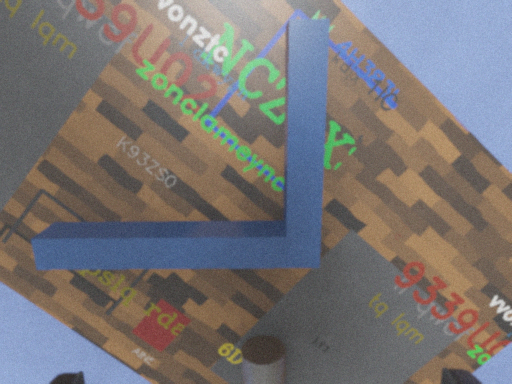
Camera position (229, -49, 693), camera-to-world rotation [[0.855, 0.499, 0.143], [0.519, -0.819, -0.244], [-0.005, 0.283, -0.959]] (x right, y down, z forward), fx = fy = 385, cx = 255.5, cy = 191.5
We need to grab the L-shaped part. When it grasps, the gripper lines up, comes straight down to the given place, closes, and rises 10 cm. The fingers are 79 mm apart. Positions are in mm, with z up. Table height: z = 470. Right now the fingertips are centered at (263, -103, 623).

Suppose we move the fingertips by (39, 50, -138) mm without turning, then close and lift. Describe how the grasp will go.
A finger hits the L-shaped part on the way in.

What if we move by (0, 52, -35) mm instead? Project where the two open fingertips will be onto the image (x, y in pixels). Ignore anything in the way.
(216, 153) and (502, 149)
